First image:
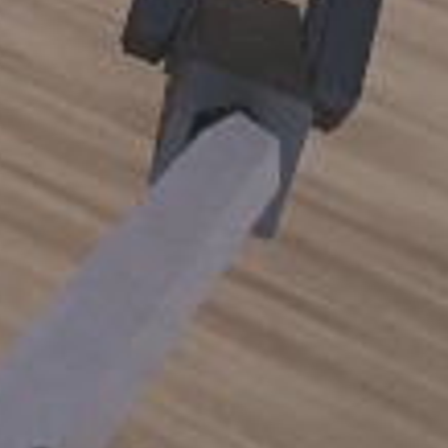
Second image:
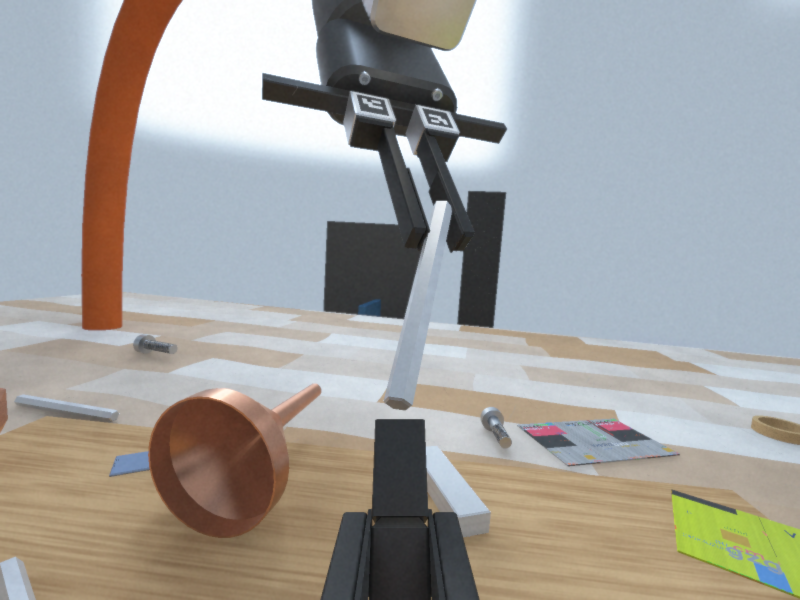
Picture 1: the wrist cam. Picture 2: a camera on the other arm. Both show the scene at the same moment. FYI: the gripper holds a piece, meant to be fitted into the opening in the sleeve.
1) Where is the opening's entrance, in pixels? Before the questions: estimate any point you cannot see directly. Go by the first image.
(230, 150)
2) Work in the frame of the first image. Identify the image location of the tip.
(242, 155)
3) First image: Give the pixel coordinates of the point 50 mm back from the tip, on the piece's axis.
(40, 414)
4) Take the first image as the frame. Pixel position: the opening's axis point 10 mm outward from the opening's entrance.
(228, 191)
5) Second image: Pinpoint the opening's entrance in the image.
(400, 427)
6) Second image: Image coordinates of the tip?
(397, 405)
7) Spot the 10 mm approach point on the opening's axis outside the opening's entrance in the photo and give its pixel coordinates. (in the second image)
(400, 387)
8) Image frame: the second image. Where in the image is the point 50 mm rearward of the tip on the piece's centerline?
(430, 259)
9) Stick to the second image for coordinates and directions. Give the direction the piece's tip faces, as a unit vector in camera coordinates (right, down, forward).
[-0.21, 0.77, -0.60]
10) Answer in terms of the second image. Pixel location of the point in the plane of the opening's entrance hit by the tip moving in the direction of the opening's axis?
(397, 425)
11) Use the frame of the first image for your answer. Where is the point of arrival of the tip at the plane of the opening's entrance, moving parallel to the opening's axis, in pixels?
(242, 136)
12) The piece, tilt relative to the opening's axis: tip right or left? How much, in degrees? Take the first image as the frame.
right, 12°
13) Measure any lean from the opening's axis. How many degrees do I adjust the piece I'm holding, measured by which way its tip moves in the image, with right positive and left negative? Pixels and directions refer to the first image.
-12°
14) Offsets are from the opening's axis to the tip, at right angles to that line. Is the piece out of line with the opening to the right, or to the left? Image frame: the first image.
right
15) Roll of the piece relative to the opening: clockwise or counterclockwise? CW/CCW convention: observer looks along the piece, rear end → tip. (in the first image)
counterclockwise
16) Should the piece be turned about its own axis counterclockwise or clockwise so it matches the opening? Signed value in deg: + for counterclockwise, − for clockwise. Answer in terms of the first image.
-20
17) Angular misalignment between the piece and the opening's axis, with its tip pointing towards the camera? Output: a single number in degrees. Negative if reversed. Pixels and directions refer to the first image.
-1
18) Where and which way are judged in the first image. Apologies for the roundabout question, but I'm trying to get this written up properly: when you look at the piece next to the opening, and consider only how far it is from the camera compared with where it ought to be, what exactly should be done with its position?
Move it farther from the camera
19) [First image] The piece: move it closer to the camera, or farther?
Farther
